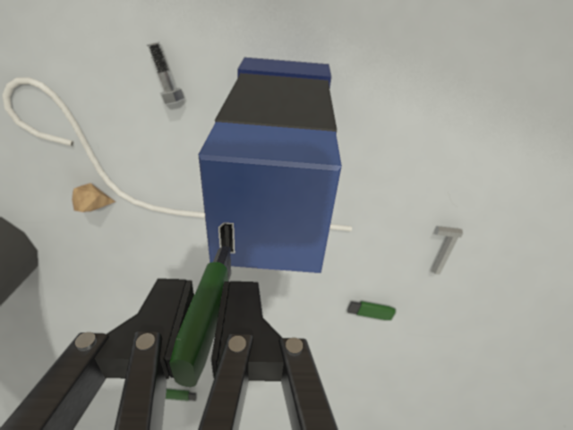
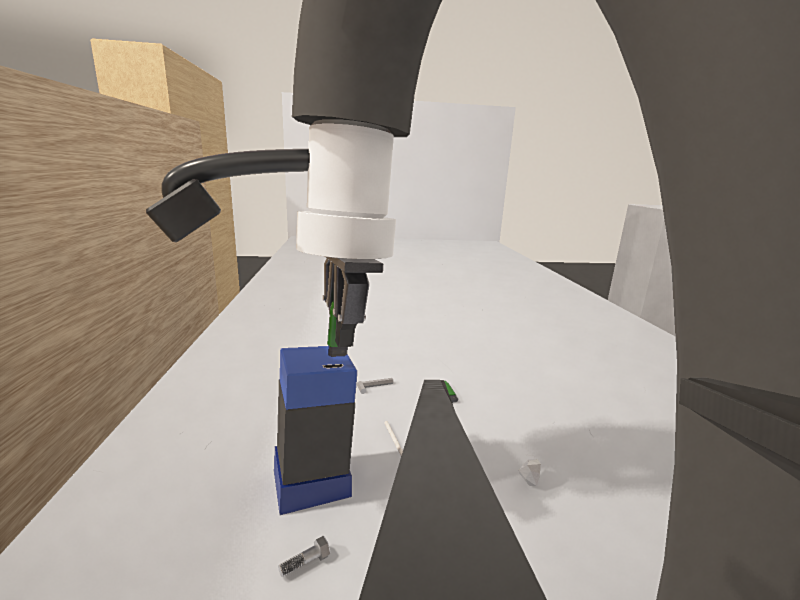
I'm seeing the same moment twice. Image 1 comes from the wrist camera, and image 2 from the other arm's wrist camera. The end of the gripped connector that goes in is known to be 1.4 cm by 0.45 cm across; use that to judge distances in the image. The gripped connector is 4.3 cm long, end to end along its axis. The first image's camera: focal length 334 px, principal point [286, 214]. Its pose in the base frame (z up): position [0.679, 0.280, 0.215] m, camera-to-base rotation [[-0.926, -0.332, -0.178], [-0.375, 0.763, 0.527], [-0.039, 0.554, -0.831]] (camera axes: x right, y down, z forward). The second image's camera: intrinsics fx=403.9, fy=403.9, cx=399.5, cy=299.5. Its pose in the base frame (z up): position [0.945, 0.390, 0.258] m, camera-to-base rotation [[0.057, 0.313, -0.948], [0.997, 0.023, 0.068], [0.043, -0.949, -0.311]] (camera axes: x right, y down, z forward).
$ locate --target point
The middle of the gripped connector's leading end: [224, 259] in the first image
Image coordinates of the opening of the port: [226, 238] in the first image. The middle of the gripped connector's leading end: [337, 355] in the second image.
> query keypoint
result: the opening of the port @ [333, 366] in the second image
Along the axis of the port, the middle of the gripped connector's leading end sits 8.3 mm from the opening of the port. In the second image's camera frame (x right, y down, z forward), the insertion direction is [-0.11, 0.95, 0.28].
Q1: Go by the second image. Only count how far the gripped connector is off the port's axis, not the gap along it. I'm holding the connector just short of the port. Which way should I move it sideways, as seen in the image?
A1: Left.
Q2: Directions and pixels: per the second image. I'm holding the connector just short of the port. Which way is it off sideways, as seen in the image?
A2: Right.
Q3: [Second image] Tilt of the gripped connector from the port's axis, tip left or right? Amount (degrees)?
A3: left, 1°
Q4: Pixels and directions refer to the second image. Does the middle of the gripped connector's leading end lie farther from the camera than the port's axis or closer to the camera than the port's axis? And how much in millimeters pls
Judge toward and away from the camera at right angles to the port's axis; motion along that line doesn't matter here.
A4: farther, 1.5 mm
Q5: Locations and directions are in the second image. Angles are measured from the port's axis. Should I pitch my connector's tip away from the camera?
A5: No.
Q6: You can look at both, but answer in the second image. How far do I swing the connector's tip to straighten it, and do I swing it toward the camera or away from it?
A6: 4°, toward the camera
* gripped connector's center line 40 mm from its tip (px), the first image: [186, 364]
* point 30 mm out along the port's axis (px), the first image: [208, 303]
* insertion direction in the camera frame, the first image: [0.04, -0.61, 0.79]
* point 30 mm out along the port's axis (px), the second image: [335, 328]
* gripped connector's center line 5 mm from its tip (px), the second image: [338, 349]
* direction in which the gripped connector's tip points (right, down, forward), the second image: [-0.14, 0.93, 0.34]
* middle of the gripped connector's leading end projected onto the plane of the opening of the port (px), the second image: [337, 365]
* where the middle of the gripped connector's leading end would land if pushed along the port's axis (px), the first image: [229, 244]
